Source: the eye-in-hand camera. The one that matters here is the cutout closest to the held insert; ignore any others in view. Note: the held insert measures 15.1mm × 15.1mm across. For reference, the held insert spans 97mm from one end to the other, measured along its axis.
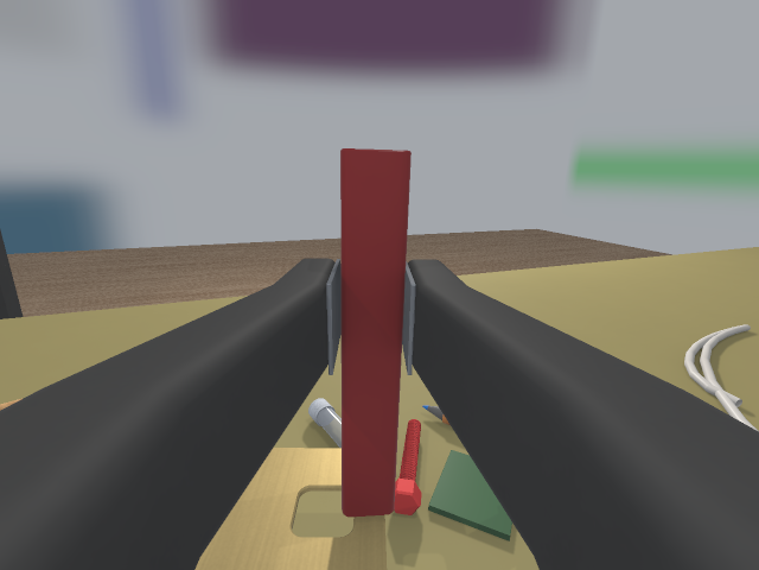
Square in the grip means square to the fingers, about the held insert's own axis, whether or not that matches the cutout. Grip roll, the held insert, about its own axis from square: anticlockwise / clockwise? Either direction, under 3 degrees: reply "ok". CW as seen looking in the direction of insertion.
anticlockwise
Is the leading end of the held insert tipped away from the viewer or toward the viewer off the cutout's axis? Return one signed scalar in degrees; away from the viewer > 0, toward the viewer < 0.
1
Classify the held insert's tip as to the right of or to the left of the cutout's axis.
right
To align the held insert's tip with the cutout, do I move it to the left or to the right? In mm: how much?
left, 13 mm
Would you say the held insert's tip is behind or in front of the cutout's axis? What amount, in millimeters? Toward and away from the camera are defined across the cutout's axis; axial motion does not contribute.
behind, 2 mm
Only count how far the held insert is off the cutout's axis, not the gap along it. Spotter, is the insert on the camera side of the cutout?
No
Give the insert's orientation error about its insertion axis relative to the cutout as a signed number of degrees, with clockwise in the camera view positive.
-5°
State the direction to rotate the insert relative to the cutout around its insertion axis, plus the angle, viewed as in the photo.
clockwise, 5°
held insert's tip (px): (367, 495)
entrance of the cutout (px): (324, 509)
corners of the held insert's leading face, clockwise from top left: (341, 476), (389, 474), (395, 515), (341, 518)
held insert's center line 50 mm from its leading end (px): (370, 342)
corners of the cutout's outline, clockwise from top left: (300, 486), (355, 486), (352, 535), (289, 535)
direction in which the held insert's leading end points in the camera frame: [-0.03, 0.95, 0.30]
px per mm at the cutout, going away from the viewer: 2.9
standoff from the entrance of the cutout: 2 mm
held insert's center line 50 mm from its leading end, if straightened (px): (368, 341)
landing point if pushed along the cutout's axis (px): (367, 501)
